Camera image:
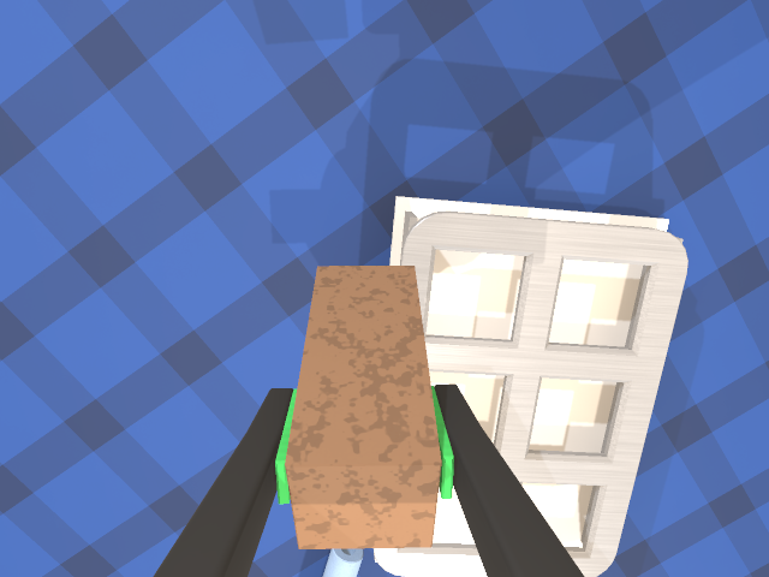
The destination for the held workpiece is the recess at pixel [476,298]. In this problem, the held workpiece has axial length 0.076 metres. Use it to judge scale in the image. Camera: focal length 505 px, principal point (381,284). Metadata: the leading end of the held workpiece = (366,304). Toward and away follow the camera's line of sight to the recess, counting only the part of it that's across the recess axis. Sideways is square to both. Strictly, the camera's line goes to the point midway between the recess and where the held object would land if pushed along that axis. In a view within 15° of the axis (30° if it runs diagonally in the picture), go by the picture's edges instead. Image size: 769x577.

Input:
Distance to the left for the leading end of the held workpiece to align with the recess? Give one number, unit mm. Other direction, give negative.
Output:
-37
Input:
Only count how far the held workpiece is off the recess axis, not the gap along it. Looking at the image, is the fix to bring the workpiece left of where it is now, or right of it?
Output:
The fix is to bring it right.
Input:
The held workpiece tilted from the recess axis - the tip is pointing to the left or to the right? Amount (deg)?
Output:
Right, 10°
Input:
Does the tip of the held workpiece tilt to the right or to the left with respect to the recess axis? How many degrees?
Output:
Right, 10°
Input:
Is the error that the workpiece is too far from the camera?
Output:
No
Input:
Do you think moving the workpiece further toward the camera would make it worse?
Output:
Yes
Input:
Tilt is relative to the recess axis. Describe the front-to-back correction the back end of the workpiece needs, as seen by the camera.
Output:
Leaning toward the camera
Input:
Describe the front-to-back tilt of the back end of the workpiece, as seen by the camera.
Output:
Leaning away from the camera
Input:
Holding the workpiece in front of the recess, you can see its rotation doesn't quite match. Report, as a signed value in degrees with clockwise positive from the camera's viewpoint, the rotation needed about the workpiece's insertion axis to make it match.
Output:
+5 degrees
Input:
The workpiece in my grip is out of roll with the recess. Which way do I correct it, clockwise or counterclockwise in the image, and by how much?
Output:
Clockwise, by 5°.
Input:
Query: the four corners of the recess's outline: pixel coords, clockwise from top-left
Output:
(436,250), (528,257), (514,344), (426,338)
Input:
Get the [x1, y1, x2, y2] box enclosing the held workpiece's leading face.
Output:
[317, 264, 414, 340]
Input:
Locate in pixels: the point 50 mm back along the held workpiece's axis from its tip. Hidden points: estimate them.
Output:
(365,418)
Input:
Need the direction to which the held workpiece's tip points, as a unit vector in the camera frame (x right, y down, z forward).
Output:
[-0.02, -0.56, 0.83]
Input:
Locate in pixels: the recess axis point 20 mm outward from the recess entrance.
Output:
(489,314)
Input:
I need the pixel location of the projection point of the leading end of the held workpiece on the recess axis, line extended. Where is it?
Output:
(494,320)
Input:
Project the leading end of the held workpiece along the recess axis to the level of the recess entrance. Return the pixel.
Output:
(364,283)
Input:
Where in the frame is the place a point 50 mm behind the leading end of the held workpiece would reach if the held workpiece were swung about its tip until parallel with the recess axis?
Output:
(372,365)
